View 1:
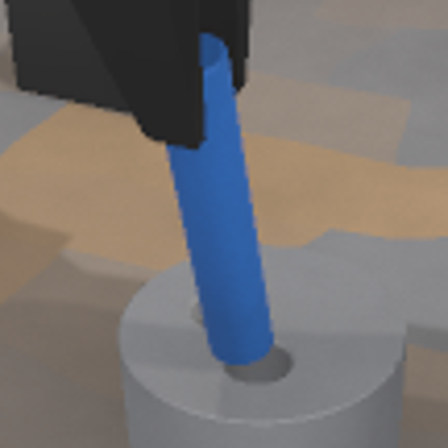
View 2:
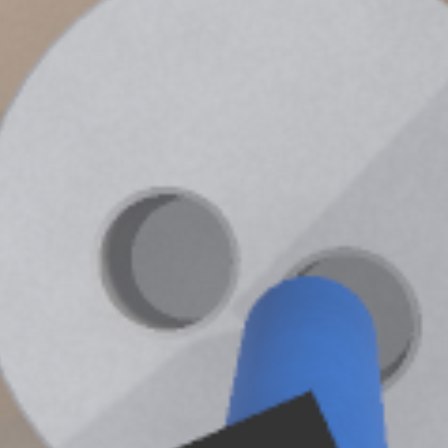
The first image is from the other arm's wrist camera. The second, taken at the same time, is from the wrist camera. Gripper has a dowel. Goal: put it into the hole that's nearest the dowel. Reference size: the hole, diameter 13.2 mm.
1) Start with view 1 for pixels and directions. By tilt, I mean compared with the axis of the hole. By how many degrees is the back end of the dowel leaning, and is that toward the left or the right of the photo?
6°, toward the left.
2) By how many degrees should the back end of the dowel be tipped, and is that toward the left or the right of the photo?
6°, toward the right.
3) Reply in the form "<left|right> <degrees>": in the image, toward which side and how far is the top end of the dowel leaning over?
left 6
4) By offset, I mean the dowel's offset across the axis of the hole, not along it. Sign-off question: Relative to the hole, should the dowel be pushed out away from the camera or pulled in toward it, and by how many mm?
In toward the camera, 1.5 mm
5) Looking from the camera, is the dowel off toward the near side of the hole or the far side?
Far side
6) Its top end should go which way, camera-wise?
Away from the camera.
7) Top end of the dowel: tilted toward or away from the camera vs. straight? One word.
toward
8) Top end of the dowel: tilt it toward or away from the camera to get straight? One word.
away
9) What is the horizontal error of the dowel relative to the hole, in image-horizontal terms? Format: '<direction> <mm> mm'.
left 3.2 mm
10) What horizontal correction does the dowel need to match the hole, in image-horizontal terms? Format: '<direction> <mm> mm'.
right 3.2 mm
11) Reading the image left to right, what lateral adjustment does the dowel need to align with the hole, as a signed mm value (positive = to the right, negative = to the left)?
+3.2 mm
